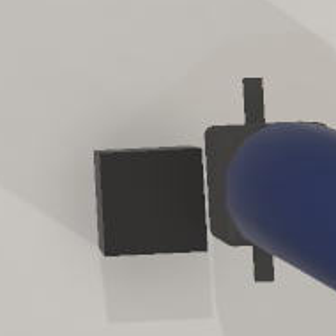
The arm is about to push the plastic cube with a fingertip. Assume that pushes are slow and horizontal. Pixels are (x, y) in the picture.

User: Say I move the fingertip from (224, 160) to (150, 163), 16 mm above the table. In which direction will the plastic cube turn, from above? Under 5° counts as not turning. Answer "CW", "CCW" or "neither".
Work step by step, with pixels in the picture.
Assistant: In the picture, it goes mostly left.
The center of mass is at (148, 199).
The push's line passes above the center of mass.
Pushing left, above the center of mass, turns it counterclockwise.
Answer: CCW
